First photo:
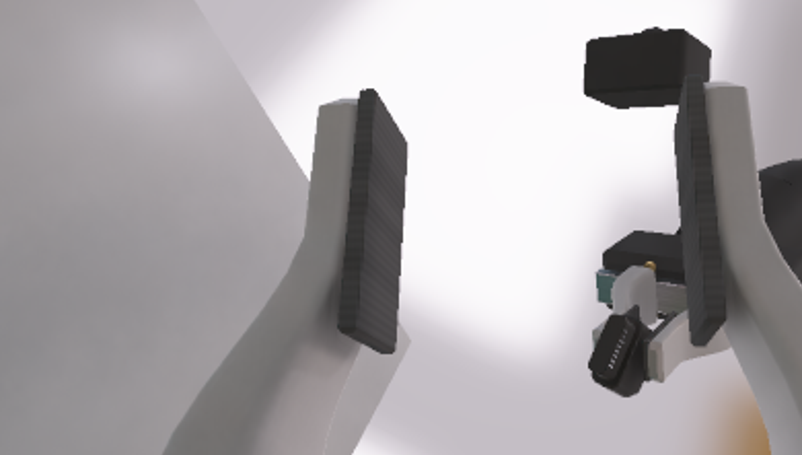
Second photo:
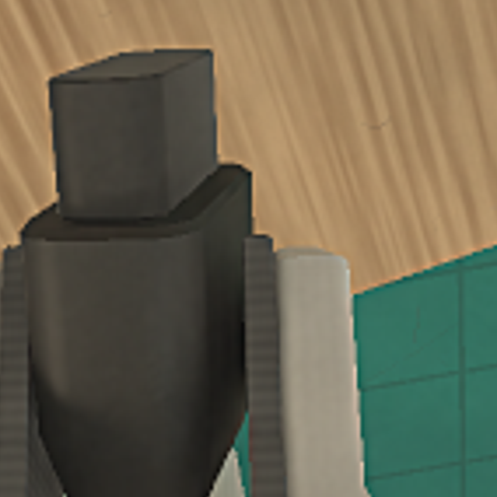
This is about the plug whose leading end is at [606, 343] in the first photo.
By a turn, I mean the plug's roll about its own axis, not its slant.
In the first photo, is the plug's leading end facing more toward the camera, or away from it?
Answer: toward
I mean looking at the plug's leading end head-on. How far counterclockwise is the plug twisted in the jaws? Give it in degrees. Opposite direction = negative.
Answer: -10
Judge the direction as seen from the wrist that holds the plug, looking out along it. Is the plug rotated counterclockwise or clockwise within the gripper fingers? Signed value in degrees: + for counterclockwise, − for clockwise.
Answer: 10
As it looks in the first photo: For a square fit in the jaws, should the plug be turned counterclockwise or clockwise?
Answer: counterclockwise
